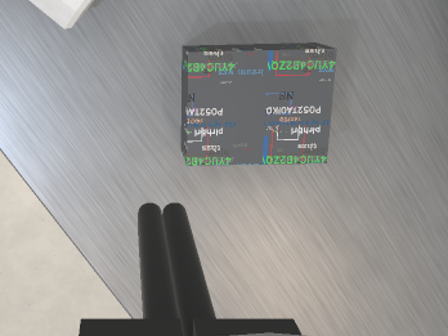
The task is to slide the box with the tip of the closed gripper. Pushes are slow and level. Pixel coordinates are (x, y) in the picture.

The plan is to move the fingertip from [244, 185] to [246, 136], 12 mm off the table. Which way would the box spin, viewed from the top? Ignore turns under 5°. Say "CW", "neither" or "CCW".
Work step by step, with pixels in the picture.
In the picture, it goes mostly up.
The center of mass is at [252, 103].
The push's line passes through the center of mass.
Pushing up, through the center of mass, slides it with almost no turn.
Answer: neither
